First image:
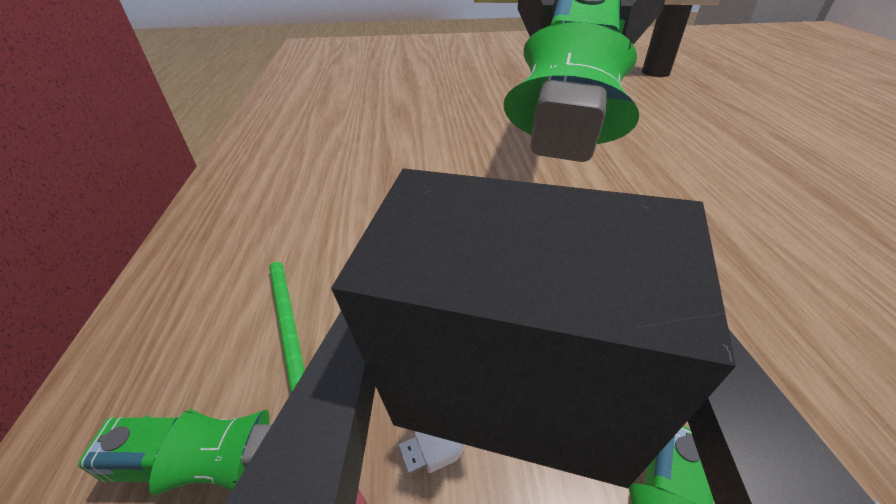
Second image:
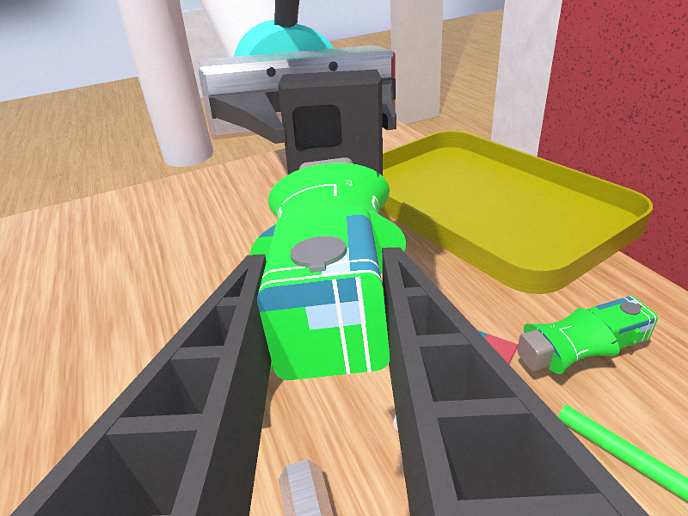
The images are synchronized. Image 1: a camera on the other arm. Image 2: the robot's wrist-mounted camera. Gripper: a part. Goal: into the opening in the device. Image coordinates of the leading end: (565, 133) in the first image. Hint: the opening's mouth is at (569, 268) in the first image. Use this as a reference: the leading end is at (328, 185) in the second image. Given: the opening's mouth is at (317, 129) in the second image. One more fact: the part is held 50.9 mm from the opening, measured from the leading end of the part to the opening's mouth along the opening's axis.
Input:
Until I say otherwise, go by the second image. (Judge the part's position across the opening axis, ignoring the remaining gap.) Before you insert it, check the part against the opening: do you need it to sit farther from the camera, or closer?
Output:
Closer
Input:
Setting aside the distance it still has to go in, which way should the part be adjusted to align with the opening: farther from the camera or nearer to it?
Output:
Nearer
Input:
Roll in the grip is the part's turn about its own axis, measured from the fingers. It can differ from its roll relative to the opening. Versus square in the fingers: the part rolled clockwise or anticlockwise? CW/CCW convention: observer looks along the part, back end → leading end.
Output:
anticlockwise
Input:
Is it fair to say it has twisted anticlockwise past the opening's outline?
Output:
Yes
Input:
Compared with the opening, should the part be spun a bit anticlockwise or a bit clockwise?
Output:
clockwise
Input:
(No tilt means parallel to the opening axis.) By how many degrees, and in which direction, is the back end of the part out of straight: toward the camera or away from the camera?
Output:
2°, toward the camera
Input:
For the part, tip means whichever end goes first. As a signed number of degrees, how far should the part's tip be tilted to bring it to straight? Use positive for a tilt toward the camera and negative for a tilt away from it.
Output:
+2°
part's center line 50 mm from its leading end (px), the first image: (579, 51)
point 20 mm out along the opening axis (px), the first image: (577, 195)
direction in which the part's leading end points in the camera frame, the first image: [-0.27, 0.73, -0.63]
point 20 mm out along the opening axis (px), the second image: (316, 143)
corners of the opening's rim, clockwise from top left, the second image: (291, 106), (340, 104), (342, 151), (296, 154)
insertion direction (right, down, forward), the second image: [-0.02, -0.49, 0.87]
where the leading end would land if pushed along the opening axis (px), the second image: (329, 140)
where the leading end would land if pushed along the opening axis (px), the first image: (539, 281)
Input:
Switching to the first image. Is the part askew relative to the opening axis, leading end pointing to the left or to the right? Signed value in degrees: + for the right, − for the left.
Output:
0
